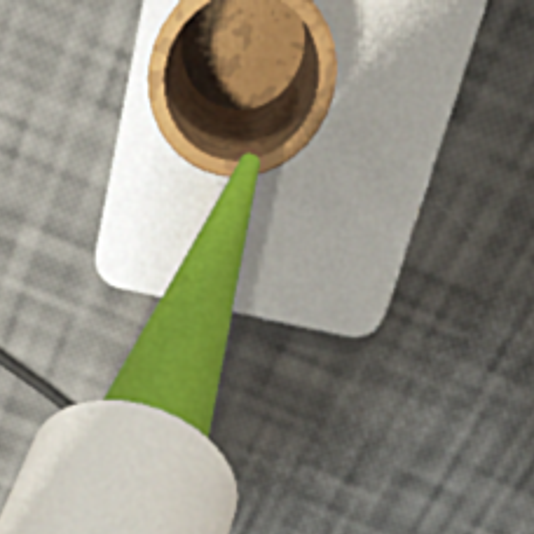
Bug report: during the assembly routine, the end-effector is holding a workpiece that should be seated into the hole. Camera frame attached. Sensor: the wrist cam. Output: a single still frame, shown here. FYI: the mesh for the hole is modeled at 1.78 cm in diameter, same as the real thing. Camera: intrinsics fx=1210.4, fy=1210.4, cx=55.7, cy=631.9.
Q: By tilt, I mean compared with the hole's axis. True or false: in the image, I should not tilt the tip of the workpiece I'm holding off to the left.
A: False

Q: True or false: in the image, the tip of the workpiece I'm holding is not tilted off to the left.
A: True

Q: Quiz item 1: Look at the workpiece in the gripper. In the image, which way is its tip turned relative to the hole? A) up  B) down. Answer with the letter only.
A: A

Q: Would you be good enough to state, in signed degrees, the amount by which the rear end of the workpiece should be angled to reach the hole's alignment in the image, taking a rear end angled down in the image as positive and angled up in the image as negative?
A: -22.5°

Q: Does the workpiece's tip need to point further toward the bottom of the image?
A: Yes

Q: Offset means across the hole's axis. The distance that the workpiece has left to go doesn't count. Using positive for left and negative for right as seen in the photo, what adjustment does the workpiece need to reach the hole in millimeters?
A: +1.4 mm

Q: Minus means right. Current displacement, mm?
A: -1.4 mm

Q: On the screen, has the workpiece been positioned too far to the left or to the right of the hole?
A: It has been positioned too far to the right.

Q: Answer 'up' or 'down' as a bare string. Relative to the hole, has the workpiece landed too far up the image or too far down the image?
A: down

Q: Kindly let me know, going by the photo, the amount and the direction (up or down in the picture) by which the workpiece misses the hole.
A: Down, 5.2 mm
